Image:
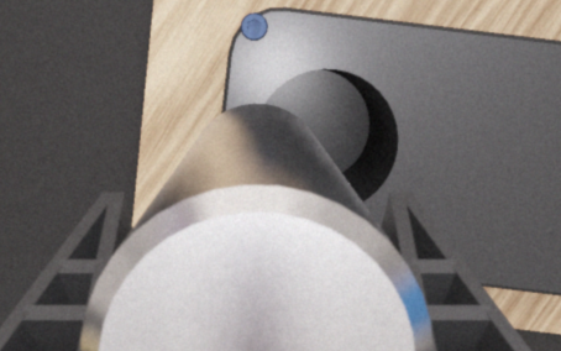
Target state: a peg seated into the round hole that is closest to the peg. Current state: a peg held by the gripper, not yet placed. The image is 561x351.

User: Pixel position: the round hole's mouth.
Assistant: (326, 141)

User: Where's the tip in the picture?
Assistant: (257, 169)

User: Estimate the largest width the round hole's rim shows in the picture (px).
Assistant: 145

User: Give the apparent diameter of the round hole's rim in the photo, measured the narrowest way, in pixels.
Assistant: 142

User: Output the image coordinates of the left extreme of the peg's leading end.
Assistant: (198, 169)

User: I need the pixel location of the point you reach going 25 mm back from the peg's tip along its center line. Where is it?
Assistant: (257, 187)

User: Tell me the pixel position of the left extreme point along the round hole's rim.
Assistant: (254, 141)

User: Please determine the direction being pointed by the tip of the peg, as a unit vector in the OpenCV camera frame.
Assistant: [0.00, -0.17, 0.98]

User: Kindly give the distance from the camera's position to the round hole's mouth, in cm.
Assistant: 18.5 cm

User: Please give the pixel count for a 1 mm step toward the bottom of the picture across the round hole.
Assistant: 4.2

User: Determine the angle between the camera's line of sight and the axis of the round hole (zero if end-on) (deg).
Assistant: 7

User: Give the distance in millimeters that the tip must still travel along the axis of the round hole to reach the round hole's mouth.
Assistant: Unclear when looking along the axis: probably 0 to 12 mm. A side view would help.

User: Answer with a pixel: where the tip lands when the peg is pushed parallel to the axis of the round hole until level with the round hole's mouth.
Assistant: (257, 169)

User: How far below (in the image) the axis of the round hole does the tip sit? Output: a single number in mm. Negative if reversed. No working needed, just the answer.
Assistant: 6.6

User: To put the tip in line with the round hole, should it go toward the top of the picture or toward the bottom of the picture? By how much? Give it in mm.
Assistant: 6.6 mm up

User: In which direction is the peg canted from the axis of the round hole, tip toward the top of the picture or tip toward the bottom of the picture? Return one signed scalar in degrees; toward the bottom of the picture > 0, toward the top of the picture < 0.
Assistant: -1
